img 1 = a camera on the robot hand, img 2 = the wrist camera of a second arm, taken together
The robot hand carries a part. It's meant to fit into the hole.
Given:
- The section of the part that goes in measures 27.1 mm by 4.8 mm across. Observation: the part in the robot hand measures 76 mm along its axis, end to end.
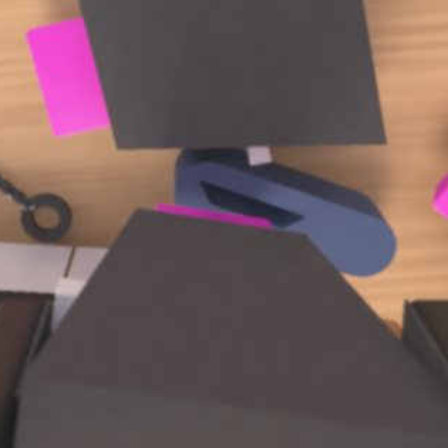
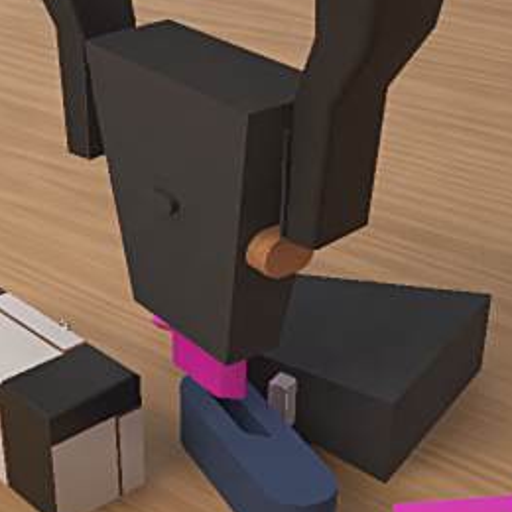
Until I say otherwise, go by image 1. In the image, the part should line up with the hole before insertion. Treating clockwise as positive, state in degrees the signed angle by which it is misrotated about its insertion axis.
-11°
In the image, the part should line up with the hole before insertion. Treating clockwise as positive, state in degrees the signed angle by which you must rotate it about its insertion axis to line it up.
+11°
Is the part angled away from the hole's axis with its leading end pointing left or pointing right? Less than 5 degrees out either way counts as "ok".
ok
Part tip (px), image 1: (211,220)
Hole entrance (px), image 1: (249,207)
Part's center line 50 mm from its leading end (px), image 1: (228,355)
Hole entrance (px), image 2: (234,408)
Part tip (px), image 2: (202,376)
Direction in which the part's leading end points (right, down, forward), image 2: [0.06, 0.84, 0.54]
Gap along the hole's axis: 5 mm
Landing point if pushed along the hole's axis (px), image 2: (202,394)
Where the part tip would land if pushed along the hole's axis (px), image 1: (210,211)
